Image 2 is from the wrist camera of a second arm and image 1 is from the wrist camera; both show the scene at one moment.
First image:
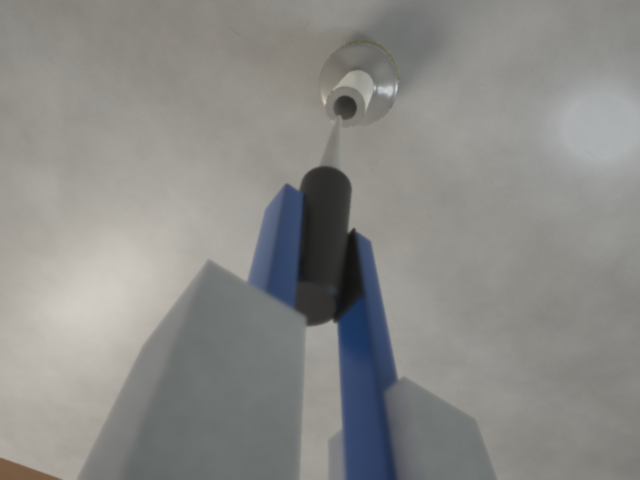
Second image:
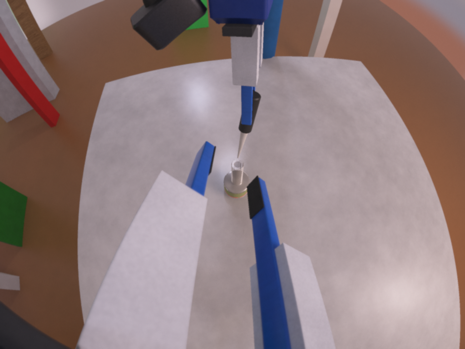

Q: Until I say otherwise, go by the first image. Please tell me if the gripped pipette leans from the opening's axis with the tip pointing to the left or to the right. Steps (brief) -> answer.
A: Tip at [339, 117]
50 mm back along its center line: [326, 185]
If it were straight, that would be at [315, 156]
The difference has a component of 10.6 px to the right
At about 3.56 px/mm, that's 10.6 / 3.56 = 3.0 mm
Its tail end leans asin(3.0 / 50) = 3° that way, so its tip points to the left
Final answer: Left

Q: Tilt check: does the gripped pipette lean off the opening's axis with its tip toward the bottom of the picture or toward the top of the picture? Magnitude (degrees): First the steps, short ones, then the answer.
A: Tip at [339, 117]
50 mm back along its center line: [326, 185]
If it were straight, that would be at [315, 156]
The difference has a component of 29.0 px toward the bottom of the picture
At about 3.45 px/mm, that's 29.0 / 3.45 = 8.4 mm
Its tail end leans asin(8.4 / 50) = 10° that way, so its tip points toward the top of the picture
Final answer: Up, 10°
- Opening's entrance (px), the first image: [345, 107]
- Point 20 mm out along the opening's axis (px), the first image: [338, 118]
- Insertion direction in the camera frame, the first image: [0.17, -0.45, 0.88]
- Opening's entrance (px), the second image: [237, 164]
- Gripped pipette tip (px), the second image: [237, 157]
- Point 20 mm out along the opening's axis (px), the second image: [237, 157]
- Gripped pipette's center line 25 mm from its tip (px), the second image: [241, 144]
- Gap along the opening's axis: 18.3 mm
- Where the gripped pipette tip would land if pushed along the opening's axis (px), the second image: [237, 164]
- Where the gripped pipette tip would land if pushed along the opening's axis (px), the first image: [345, 107]

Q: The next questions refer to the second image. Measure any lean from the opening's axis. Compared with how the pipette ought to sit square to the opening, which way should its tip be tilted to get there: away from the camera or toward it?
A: Away from the camera

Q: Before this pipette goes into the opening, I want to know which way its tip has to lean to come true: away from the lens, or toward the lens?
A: Away from the lens

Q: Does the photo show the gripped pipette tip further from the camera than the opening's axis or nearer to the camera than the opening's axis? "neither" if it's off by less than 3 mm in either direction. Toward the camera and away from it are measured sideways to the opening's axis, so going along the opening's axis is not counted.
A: neither
